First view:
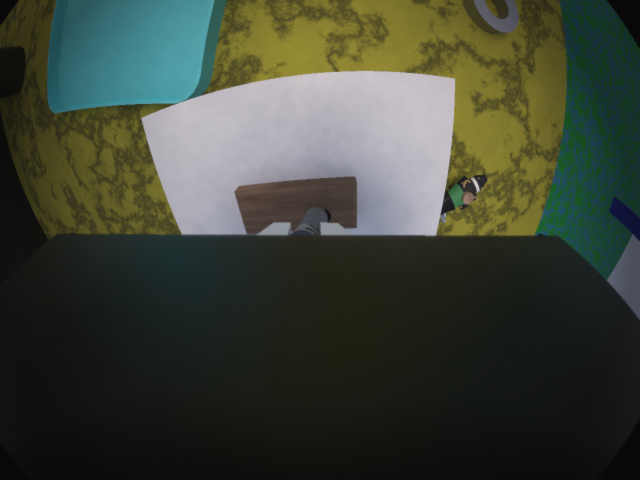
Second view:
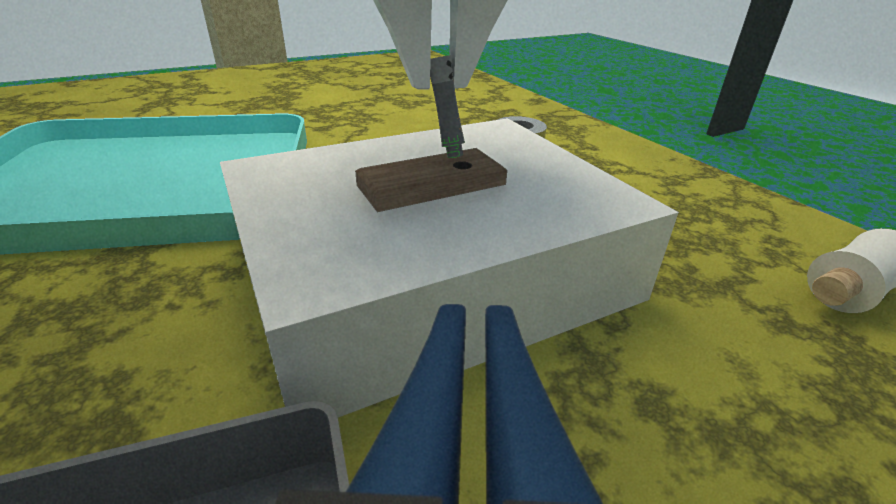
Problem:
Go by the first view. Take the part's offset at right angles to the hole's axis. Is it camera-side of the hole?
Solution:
Yes.
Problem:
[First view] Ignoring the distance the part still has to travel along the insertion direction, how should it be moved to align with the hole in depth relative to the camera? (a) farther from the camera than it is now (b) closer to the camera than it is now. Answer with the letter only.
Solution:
a
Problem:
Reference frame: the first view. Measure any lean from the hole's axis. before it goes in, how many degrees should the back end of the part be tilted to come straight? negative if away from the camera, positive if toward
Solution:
-17°
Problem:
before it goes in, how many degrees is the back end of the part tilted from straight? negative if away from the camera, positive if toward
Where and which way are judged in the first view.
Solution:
+17°
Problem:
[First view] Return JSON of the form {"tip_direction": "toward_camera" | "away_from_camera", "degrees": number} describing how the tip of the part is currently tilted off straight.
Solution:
{"tip_direction": "away_from_camera", "degrees": 17}
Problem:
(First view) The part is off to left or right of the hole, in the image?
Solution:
Left
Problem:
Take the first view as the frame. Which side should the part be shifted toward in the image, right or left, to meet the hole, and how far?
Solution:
Right, 3 mm
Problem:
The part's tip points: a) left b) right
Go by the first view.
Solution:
b
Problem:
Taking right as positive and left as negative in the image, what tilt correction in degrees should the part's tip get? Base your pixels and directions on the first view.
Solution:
-6°
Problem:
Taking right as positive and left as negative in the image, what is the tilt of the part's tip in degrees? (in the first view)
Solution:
6°
